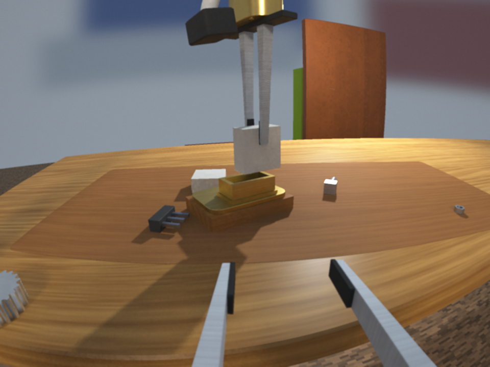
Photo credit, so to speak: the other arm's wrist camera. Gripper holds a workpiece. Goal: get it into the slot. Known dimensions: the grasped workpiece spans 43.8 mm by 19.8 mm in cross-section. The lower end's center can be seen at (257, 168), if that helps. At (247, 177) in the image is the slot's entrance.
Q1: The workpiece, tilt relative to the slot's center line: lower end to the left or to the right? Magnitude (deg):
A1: Right, 1°

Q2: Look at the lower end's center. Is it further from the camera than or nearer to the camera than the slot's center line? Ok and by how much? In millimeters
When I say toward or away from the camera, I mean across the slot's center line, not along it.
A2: Unclear from this view: probably between 17 mm nearer and 2 mm nearer. A closer look or another angle would help.

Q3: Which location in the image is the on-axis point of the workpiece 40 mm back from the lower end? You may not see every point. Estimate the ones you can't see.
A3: (257, 130)

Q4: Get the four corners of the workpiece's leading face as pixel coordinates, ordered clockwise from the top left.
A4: (235, 170), (269, 163), (279, 167), (244, 174)

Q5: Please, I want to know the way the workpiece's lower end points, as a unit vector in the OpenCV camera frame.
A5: [0.03, 0.95, 0.31]

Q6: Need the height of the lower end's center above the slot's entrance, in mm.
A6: 10 mm

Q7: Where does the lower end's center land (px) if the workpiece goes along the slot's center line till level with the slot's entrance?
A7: (257, 178)
